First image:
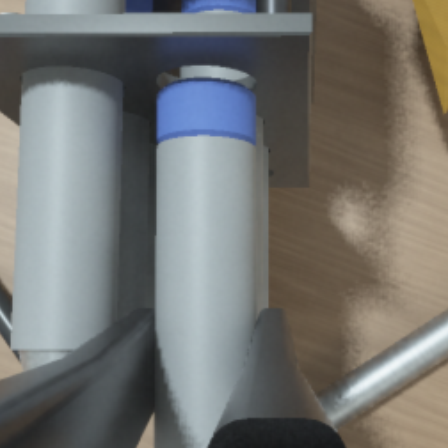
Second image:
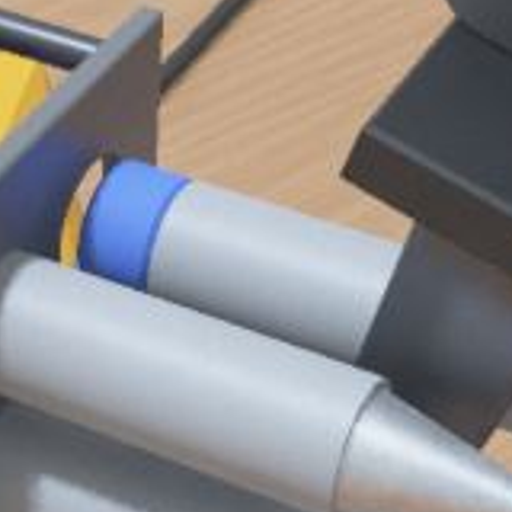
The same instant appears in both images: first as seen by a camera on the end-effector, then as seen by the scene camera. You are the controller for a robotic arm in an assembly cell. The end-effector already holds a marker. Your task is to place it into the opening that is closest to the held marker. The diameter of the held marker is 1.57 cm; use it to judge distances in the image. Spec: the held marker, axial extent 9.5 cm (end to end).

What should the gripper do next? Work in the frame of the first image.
It's lined up and straight, so push it straight in.
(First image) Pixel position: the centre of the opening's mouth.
[207, 83]
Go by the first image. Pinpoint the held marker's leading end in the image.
[207, 91]
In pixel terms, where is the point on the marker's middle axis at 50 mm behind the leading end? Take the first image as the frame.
[206, 405]
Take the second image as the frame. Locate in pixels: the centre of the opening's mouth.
[93, 219]
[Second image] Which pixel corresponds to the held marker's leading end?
[104, 221]
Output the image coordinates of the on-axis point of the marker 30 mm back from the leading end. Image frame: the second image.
[344, 300]
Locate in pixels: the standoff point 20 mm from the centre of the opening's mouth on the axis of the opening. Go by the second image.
[249, 272]
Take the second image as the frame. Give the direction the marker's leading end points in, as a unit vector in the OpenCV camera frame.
[-0.84, -0.27, 0.47]
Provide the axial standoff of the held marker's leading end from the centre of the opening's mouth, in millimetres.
1.5 mm
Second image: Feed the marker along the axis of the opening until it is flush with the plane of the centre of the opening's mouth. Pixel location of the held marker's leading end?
[93, 217]
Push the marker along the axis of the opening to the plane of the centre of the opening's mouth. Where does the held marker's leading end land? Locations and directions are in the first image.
[207, 83]
